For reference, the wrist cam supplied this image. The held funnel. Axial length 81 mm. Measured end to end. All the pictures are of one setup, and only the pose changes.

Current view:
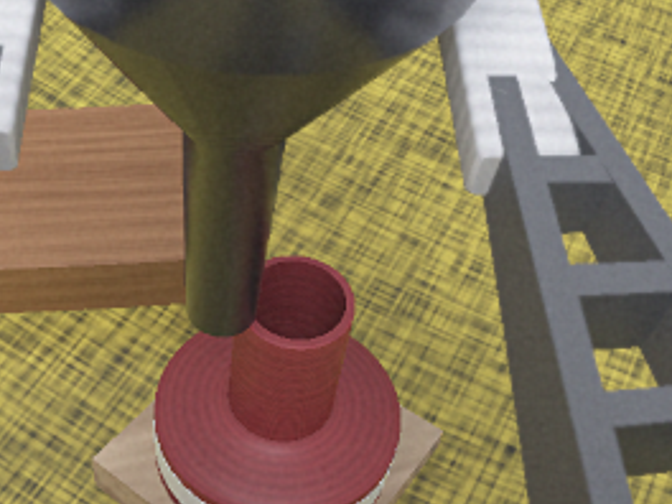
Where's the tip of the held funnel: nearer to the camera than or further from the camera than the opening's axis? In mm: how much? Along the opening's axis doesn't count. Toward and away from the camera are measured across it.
Nearer, 4 mm
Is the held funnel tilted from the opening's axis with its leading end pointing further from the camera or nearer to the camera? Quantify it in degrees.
0°
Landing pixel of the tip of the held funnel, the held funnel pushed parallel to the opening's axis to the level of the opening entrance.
[221, 308]
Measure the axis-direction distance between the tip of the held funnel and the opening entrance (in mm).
0 mm

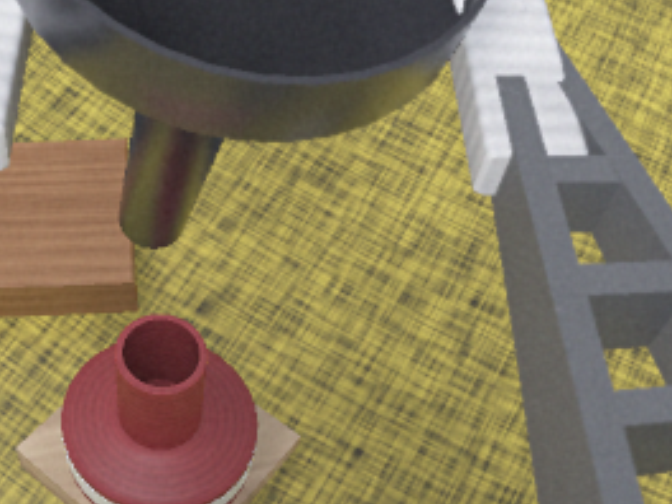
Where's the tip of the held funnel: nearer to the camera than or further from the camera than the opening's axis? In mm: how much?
Nearer, 1 mm
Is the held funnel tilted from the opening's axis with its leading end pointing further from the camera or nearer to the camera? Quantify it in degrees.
Further, 8°
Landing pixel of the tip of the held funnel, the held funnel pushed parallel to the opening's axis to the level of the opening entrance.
[149, 356]
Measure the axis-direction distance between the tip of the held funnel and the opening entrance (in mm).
49 mm

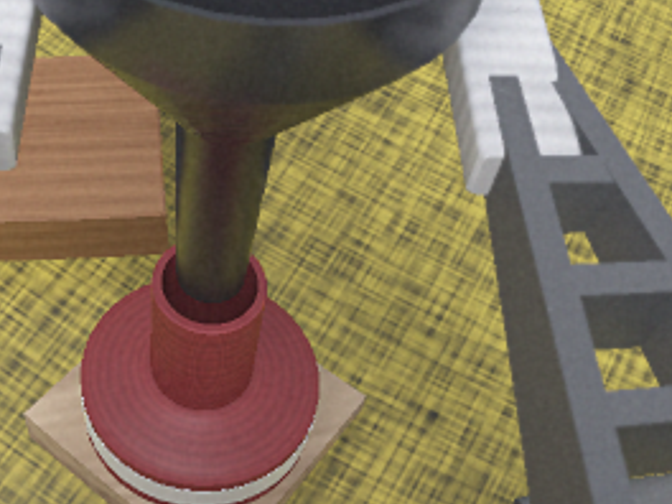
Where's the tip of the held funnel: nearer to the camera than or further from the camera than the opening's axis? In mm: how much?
0 mm
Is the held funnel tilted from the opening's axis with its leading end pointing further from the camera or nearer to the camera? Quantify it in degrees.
0°
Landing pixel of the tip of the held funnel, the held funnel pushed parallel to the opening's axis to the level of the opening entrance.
[209, 282]
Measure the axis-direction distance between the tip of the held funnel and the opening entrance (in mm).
3 mm

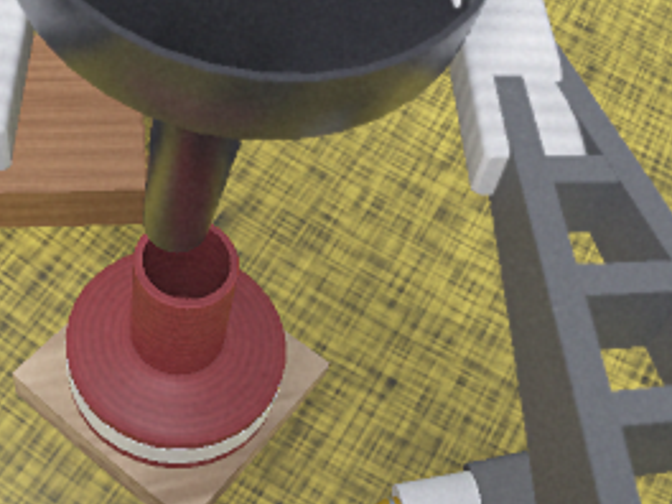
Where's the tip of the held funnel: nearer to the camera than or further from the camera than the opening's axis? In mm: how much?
Nearer, 1 mm
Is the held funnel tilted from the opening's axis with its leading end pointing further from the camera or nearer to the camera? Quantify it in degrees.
Further, 5°
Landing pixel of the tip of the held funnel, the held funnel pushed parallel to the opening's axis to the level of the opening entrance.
[171, 265]
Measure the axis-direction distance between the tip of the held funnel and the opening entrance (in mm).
15 mm

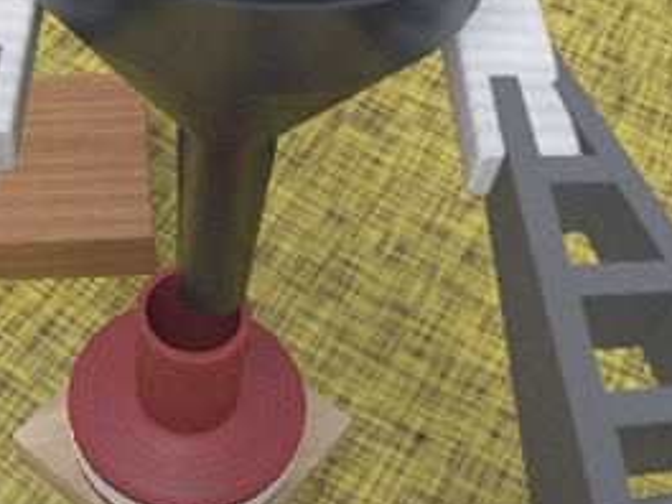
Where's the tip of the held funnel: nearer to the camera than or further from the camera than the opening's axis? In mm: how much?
Further, 1 mm
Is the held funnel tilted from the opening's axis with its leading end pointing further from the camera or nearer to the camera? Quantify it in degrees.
Nearer, 2°
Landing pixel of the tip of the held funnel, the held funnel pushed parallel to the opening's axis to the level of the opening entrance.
[210, 304]
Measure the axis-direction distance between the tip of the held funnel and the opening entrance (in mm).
6 mm

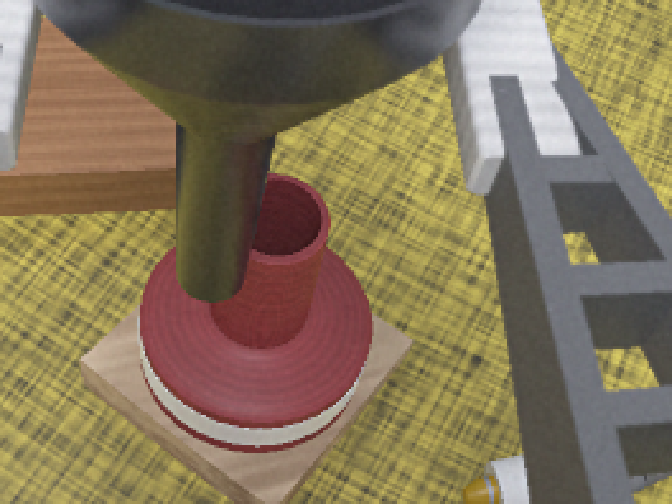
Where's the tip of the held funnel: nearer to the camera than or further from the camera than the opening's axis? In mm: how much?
Nearer, 13 mm
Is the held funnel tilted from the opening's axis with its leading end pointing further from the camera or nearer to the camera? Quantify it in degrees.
0°
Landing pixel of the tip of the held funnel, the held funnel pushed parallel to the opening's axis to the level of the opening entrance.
[210, 273]
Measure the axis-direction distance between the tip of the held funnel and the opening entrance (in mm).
0 mm
